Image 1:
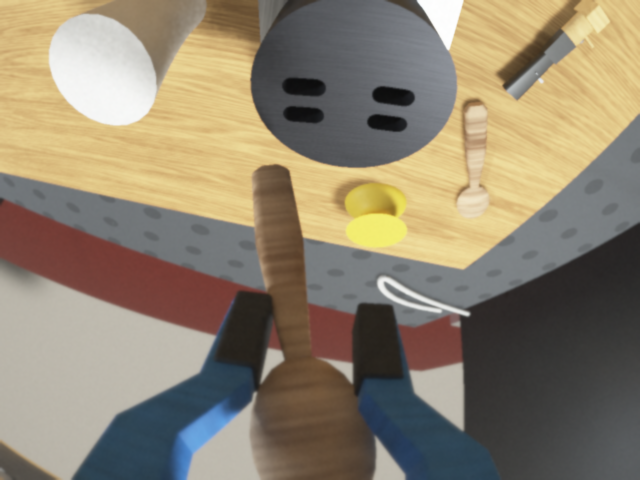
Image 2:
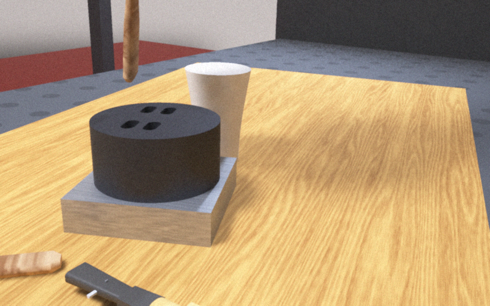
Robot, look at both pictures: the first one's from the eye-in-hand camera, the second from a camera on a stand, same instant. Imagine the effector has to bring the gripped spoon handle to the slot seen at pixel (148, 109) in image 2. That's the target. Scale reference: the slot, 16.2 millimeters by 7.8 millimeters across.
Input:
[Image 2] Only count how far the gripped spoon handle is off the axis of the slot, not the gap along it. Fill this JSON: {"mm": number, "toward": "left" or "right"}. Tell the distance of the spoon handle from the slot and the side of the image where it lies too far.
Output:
{"mm": 10.6, "toward": "left"}

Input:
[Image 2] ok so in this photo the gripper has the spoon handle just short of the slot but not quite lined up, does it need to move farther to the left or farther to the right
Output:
farther to the right

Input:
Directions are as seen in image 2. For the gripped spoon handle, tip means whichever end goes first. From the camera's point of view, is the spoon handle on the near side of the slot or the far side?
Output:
The far side.

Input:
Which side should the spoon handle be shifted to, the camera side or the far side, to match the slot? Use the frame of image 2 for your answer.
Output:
The camera side, 15.9 mm.

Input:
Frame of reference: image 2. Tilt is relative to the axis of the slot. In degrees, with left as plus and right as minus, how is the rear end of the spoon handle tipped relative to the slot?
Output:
-3.8°

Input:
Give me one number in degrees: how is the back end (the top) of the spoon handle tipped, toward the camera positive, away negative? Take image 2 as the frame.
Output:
+17.4°

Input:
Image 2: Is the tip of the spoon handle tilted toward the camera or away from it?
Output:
away

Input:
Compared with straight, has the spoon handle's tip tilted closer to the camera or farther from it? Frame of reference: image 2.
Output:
Farther from the camera.
